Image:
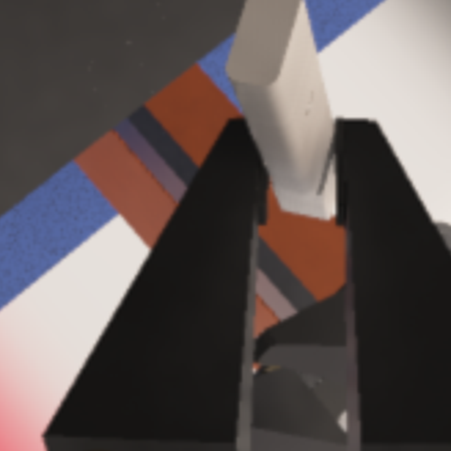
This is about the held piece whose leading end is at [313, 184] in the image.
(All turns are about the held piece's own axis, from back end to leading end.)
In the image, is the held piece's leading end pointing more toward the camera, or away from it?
Away
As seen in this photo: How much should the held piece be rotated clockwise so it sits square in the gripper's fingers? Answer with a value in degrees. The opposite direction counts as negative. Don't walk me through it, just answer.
-14
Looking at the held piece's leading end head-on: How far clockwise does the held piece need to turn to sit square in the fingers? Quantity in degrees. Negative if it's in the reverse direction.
14
